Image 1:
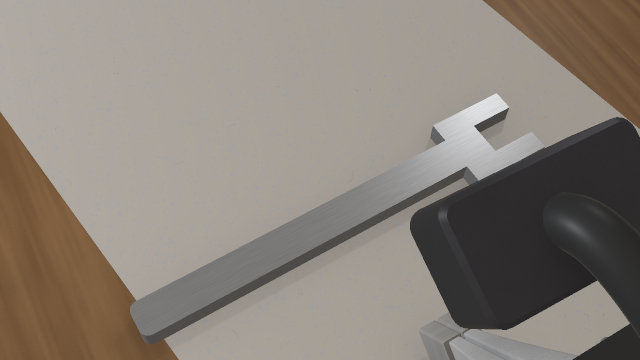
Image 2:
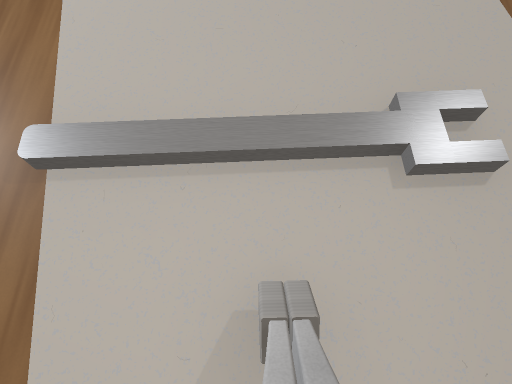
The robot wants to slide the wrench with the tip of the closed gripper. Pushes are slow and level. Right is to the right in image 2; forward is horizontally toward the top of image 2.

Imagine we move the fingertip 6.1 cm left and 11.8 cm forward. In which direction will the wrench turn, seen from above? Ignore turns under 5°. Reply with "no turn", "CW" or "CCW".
CW
